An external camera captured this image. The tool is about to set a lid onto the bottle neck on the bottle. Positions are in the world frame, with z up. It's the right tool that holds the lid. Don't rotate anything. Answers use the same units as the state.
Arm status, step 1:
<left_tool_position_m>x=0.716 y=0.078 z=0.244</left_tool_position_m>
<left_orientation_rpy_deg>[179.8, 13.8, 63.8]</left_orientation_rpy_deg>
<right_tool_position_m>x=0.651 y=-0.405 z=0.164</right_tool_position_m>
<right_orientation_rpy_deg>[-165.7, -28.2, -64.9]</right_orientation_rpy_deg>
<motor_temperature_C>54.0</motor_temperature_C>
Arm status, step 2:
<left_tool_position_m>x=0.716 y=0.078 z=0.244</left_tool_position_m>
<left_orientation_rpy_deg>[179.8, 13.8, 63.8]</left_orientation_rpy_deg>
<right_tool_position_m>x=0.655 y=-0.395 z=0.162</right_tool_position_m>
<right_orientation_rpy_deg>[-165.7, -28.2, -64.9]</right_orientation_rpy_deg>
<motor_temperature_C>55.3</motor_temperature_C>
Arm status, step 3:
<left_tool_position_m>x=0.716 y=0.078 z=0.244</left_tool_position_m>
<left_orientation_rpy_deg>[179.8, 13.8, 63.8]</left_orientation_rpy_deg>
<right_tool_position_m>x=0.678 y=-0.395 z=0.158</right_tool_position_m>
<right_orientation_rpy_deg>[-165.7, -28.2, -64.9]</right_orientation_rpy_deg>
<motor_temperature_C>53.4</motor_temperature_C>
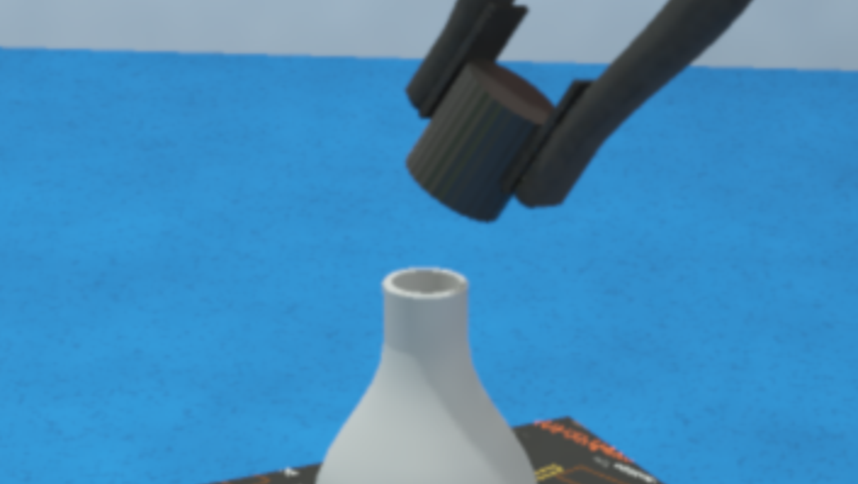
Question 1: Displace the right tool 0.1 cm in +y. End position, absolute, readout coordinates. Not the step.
x=0.678 y=-0.394 z=0.158
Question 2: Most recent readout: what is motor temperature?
53.4 C
